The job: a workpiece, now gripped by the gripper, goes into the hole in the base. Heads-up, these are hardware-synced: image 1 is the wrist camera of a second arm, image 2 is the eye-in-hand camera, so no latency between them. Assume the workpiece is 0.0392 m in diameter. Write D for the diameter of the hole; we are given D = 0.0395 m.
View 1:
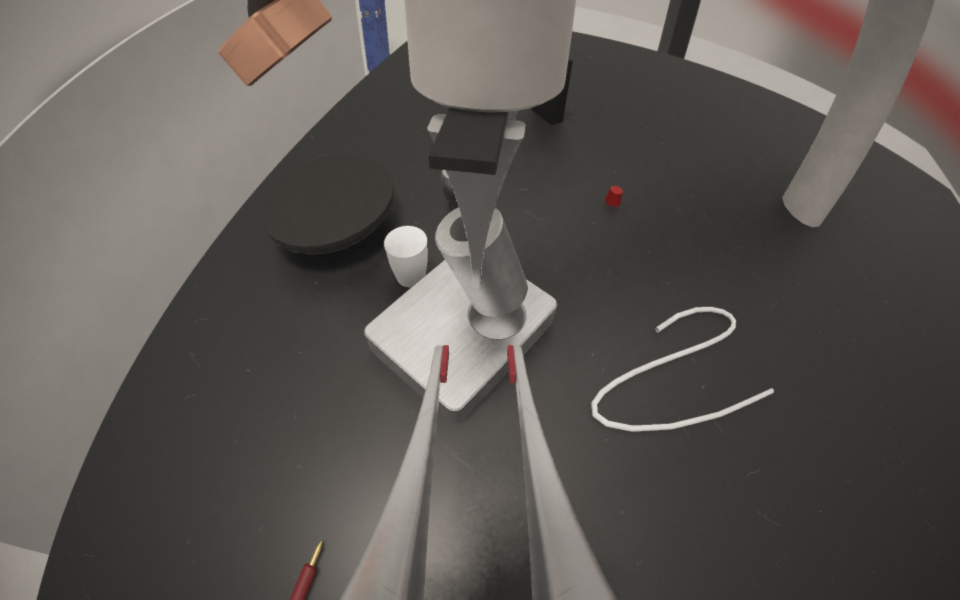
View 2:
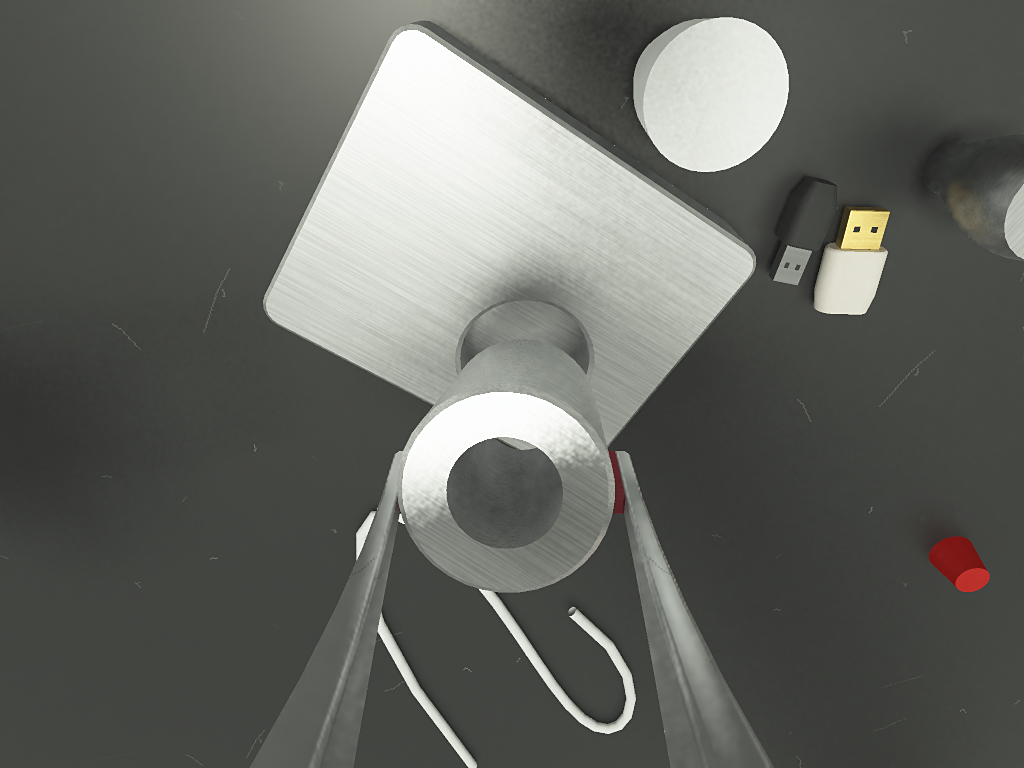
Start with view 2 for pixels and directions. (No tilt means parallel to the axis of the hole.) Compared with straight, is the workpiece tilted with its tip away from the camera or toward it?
It's tilted with its tip away from the camera.
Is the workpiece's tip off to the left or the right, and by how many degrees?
The right, 3°
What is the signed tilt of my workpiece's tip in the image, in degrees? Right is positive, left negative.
3°
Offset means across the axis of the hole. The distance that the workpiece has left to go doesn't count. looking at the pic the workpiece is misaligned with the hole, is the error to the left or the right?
to the left
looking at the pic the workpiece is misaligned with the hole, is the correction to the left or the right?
to the right
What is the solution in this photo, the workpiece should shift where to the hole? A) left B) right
B
